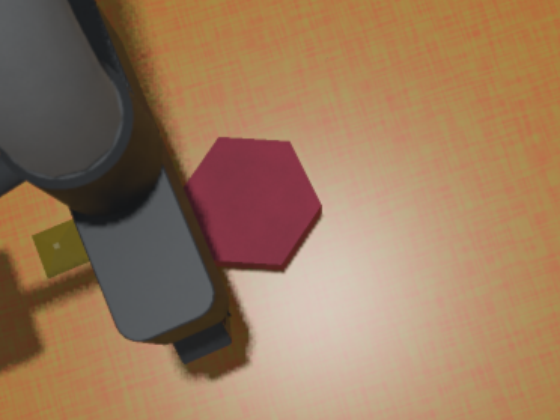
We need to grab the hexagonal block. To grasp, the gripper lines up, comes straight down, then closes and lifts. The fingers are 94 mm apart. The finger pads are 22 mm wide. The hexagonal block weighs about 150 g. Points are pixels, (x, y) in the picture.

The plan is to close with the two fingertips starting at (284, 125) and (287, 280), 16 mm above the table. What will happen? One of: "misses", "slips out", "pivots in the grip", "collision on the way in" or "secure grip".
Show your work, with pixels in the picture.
Way in: clear.
The fingers overlap it by 19 mm from their tips.
Width at the pads: 73 mm
Once gripped, the pads press on it head-on.
Weight: about 150 g
Center of mass: (251, 204), 20 mm horizontally from the middle of where it's gripped
The pads can hold that.
Answer: secure grip
